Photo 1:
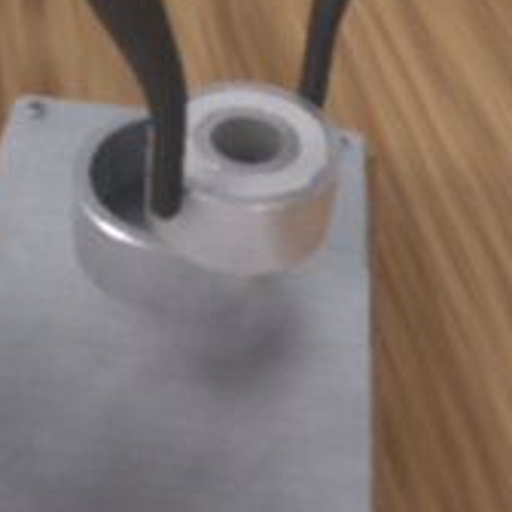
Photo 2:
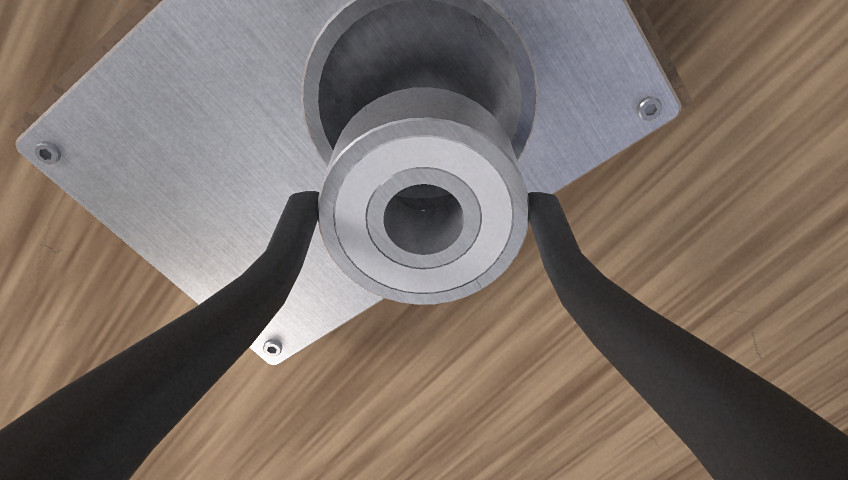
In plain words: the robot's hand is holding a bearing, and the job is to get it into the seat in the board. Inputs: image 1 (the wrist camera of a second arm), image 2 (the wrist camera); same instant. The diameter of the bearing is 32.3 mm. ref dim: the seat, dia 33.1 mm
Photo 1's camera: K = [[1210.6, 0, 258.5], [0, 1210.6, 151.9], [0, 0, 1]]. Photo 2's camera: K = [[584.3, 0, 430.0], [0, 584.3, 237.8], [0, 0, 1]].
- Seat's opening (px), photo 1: [182, 173]
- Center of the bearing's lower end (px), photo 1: [239, 206]
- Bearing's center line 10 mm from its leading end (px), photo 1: [244, 162]
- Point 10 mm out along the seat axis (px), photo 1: [185, 129]
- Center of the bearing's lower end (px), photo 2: [423, 179]
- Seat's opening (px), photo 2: [419, 107]
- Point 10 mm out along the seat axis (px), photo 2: [419, 129]
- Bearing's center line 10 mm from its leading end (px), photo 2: [423, 205]
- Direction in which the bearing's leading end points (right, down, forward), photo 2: [-0.01, -0.51, 0.86]
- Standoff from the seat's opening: 0.0002 m
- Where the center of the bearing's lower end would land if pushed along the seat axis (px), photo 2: [423, 178]
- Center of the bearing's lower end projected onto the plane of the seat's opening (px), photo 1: [239, 206]

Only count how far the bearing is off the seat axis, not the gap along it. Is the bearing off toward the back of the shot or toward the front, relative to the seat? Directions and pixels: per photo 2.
Toward the back

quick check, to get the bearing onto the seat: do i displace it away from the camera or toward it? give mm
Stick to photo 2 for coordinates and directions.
toward the camera, 12.7 mm
